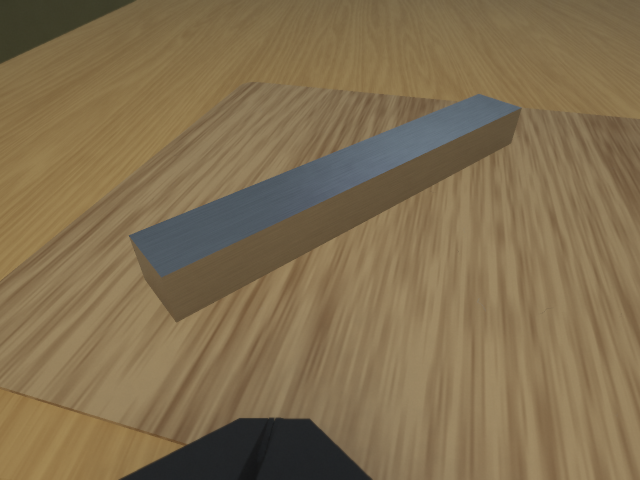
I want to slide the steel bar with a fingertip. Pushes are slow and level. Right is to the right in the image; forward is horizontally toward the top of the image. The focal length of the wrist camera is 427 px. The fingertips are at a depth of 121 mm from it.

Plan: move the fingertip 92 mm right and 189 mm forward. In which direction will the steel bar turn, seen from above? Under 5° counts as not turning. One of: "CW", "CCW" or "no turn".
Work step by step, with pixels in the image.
The push goes from (275, 437) to (447, 138).
In the image, it goes mostly up.
The center of mass is at (367, 177).
The push's line passes right of the center of mass.
Pushing up, right of the center of mass, turns it counterclockwise.
Answer: CCW

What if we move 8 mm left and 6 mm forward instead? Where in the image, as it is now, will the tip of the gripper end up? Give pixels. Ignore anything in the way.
(250, 416)

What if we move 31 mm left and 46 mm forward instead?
(201, 314)

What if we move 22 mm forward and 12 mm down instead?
(282, 391)

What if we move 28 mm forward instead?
(281, 354)

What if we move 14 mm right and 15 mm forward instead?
(323, 388)
